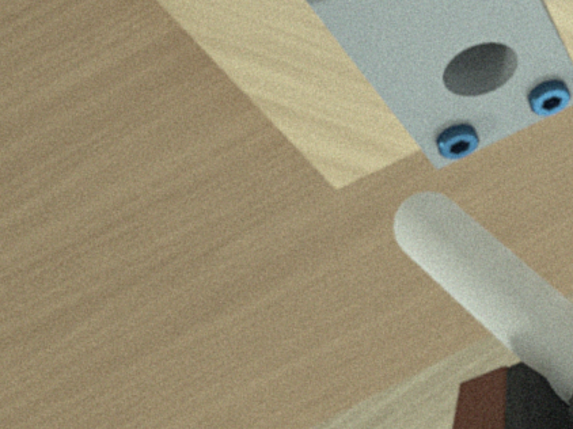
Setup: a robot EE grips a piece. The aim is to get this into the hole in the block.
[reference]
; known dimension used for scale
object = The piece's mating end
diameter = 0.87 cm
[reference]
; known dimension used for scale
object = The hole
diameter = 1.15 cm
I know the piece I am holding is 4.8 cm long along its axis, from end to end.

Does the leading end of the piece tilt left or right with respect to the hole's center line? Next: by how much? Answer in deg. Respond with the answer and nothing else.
23 deg left
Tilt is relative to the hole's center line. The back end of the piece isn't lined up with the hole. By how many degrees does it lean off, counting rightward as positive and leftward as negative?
+23°
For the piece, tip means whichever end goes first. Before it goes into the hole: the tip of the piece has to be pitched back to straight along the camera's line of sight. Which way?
Toward the lens
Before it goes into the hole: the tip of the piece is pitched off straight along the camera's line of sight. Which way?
Away from the lens
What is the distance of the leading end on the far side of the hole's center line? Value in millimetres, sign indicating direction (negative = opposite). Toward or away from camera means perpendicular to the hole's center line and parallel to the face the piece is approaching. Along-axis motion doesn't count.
-6
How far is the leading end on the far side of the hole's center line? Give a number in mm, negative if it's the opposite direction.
-6
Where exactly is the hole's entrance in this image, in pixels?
(480, 70)
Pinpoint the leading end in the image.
(409, 208)
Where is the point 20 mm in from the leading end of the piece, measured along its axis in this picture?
(503, 293)
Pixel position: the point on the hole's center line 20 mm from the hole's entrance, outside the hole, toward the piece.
(522, 175)
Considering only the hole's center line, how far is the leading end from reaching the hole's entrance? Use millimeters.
22 mm
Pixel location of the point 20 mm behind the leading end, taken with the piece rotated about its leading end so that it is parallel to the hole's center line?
(451, 339)
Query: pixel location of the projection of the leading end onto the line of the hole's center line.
(528, 189)
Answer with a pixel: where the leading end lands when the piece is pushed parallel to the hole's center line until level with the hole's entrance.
(368, 83)
